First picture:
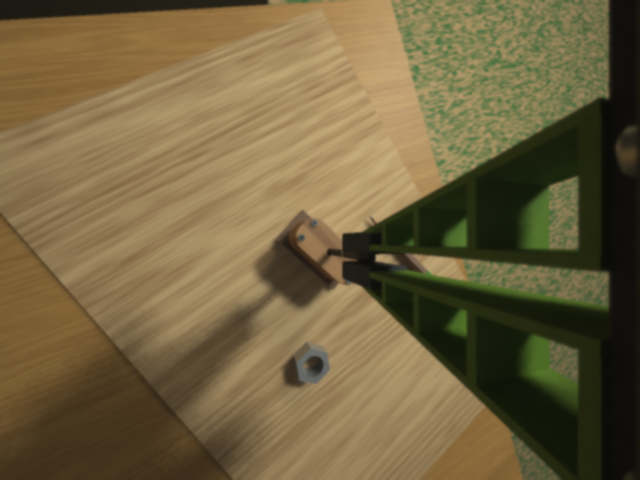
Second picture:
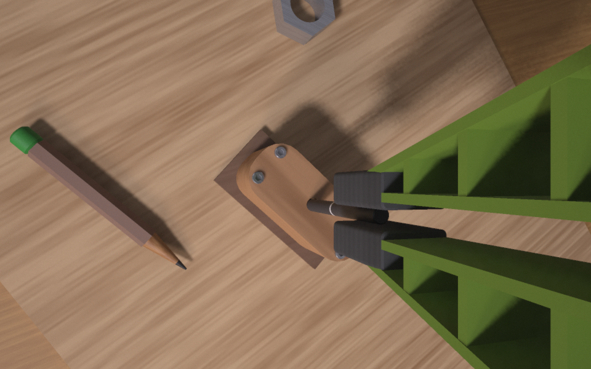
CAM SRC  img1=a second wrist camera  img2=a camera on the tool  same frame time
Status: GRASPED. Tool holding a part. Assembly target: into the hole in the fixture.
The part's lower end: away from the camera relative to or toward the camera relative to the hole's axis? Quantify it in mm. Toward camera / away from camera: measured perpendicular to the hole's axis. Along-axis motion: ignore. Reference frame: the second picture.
toward, 0.5 mm
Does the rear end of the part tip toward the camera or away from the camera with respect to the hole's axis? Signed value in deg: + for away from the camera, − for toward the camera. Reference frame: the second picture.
0
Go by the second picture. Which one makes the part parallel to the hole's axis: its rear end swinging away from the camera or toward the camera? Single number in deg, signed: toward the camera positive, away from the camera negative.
0
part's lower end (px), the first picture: (331, 251)
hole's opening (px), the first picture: (330, 252)
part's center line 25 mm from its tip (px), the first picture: (345, 253)
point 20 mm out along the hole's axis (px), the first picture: (340, 253)
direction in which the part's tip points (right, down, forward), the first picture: [-0.29, 0.00, 0.96]
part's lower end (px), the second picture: (312, 205)
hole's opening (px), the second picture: (312, 204)
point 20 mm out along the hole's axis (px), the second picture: (331, 207)
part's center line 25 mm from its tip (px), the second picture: (336, 208)
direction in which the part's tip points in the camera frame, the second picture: [-0.29, 0.00, 0.96]
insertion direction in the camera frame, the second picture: [-0.29, 0.00, 0.96]
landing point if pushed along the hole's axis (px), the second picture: (311, 205)
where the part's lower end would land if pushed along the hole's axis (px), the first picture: (331, 251)
